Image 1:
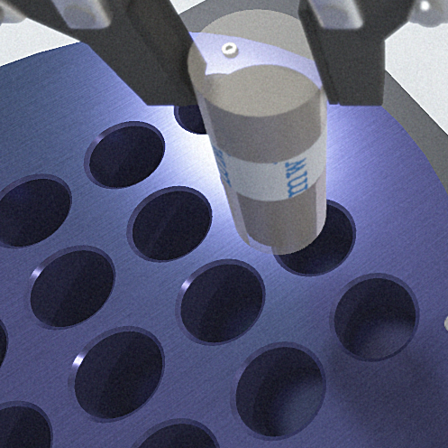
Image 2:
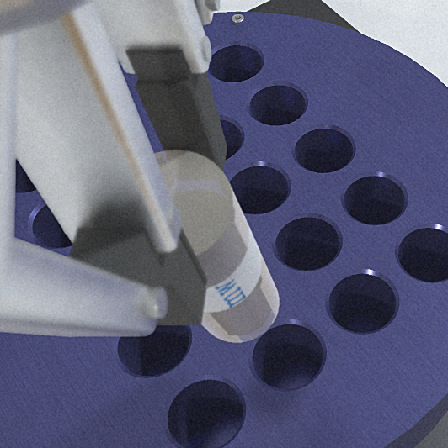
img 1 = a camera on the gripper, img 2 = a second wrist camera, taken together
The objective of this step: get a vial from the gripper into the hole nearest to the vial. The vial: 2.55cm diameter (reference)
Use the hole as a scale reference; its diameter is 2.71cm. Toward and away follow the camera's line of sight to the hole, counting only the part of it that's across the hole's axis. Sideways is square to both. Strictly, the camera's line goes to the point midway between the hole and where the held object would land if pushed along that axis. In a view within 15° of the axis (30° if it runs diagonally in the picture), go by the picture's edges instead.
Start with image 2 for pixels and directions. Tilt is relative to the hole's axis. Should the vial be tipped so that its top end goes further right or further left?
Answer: right
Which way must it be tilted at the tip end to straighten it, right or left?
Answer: left
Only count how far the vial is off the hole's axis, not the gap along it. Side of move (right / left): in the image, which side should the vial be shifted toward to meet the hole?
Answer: Right
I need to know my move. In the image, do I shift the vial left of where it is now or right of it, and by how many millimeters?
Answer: Right of it, 10.1 mm
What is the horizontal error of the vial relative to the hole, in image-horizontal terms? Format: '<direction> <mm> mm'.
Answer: left 10.1 mm
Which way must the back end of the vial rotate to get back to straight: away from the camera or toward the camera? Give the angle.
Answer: Away from the camera, 10°
